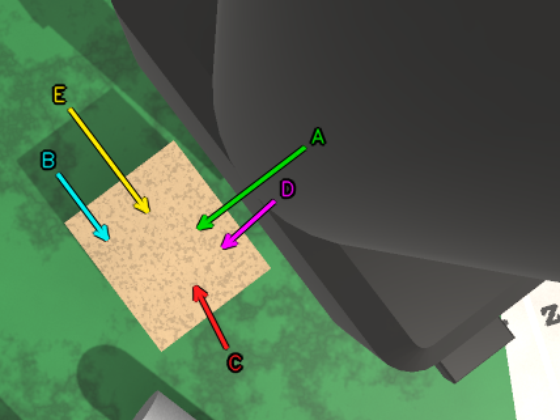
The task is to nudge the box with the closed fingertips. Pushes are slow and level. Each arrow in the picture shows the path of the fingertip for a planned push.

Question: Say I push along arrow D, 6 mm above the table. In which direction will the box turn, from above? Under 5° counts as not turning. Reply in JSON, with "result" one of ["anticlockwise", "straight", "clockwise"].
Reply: {"result": "clockwise"}
